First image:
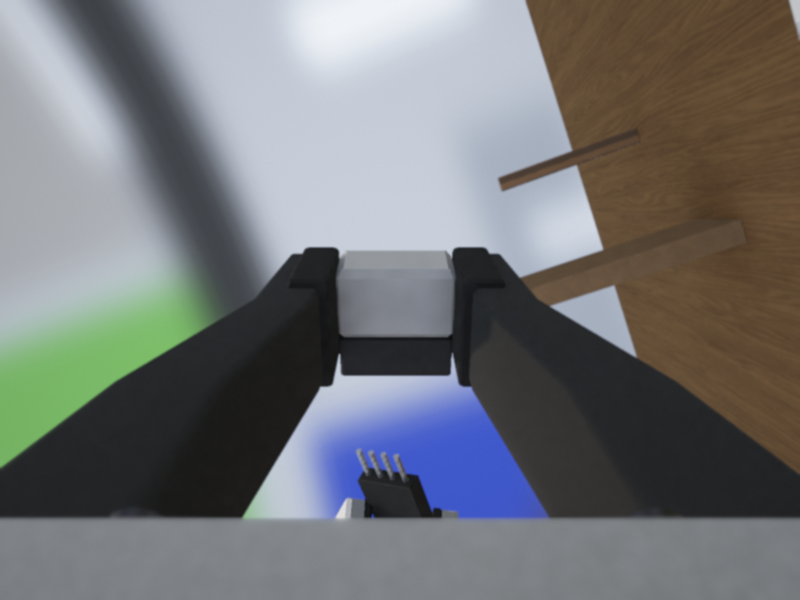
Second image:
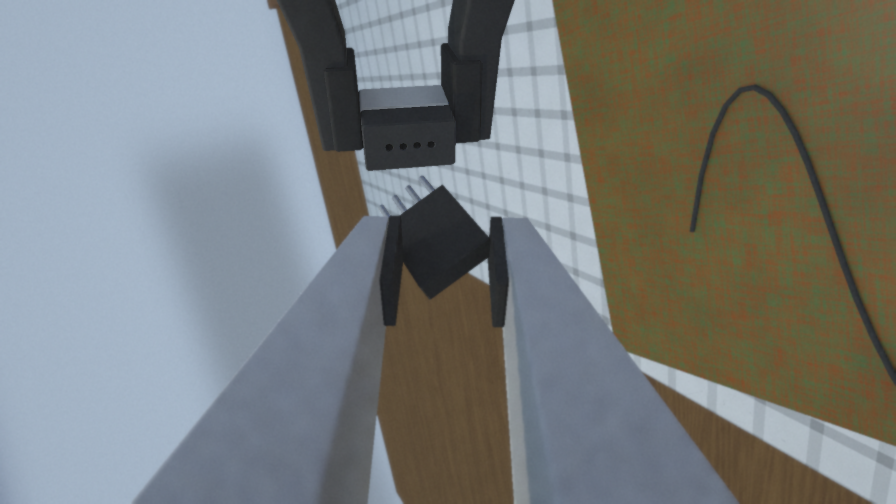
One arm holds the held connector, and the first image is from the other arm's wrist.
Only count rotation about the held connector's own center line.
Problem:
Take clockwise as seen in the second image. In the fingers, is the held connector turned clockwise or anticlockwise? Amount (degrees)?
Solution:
anticlockwise, 26°
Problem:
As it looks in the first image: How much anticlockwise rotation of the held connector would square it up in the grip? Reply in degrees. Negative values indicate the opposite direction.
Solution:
26
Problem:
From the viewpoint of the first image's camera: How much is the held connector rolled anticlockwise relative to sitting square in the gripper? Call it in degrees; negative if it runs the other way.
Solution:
-26
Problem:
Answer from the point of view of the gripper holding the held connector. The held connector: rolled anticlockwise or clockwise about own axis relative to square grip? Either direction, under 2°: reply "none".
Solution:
anticlockwise
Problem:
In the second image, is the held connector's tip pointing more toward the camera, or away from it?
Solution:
away
